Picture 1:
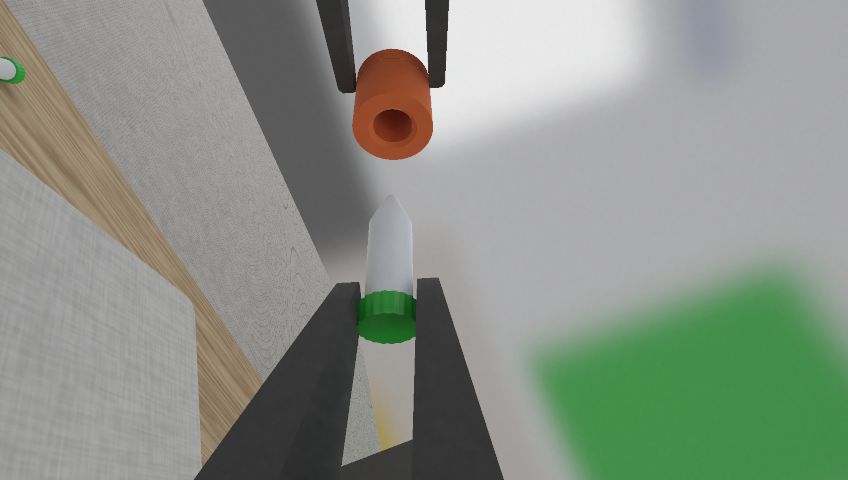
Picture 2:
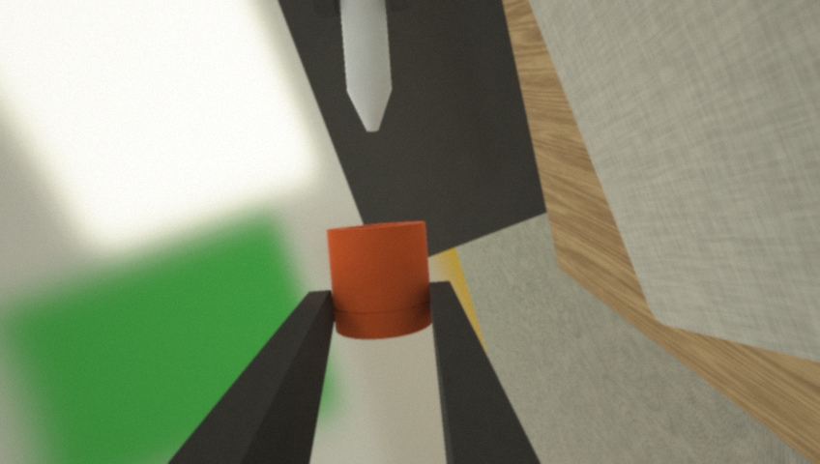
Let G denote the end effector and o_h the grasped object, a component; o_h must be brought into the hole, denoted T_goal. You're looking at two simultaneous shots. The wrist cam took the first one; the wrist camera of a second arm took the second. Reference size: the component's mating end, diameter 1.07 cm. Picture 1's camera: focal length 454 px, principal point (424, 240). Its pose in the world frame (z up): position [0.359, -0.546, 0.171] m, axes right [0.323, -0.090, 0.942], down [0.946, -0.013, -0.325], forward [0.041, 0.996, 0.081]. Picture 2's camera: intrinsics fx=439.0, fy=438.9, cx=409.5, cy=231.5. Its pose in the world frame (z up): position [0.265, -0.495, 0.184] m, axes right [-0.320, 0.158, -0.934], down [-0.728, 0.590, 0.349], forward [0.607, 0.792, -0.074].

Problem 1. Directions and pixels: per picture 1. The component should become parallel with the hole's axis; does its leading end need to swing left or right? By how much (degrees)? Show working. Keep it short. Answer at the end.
Leading end at (391, 198)
30 mm back along its center line: (389, 294)
If it were straight, that would be at (390, 294)
The difference has a component of 1.0 px left
At about 4.52 px/mm, that's 1.0 / 4.52 = 0.2 mm
Its tail end leans asin(0.2 / 30) = 0° that way
Answer: 0°

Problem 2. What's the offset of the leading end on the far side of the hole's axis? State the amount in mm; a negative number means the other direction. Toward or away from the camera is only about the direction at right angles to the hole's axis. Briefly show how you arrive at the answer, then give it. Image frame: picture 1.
Picture 1: leading end at (391, 198), hole at (392, 128)
Picture 2: leading end at (372, 130), hole at (376, 225)
Let g be the gap along the axis, d the offset away from picture 1's camera, and s the offset to the right in picture 1
s ≈ -0.2 mm
In picture 1 it looks 17.7 mm out along the axis: 0.6 g + 0.8 d = 17.7
In picture 2 it looks 23.4 mm out along the axis: 1.0 g + 0.04 d + 0.01 s = 23.4
Solving: g = 23.2 mm, d = 4.7 mm
Answer: +4.7

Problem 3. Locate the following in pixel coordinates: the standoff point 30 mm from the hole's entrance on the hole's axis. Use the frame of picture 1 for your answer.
(391, 203)

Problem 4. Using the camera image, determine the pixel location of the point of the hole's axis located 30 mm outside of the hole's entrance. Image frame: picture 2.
(365, 97)

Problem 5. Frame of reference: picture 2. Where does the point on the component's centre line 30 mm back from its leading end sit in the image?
(363, 4)

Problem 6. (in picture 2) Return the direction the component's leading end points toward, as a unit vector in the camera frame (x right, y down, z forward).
[0.07, 1.00, 0.06]

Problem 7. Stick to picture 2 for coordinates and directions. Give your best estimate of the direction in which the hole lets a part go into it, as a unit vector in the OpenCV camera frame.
[0.08, 1.00, 0.06]

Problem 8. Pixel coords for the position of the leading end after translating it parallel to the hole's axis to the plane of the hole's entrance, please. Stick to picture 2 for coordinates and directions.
(380, 224)

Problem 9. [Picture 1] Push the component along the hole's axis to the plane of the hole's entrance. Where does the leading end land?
(392, 142)
